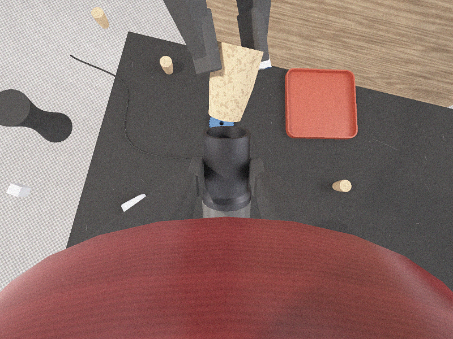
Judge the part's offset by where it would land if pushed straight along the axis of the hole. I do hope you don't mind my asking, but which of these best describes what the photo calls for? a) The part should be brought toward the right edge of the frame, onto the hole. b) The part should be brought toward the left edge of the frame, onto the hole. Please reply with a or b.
a
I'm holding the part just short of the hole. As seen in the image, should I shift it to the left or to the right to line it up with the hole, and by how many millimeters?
To the right, 0.8 mm
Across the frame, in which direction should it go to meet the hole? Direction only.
right
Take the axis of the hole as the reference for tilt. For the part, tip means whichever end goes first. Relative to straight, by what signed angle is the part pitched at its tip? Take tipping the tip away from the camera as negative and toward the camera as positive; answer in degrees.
-3°
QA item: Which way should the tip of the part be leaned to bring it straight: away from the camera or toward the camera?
The tip should be leaned 3° toward the camera.
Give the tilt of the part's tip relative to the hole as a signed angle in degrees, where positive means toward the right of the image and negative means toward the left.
-12°
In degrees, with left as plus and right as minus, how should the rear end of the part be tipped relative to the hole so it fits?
+12°
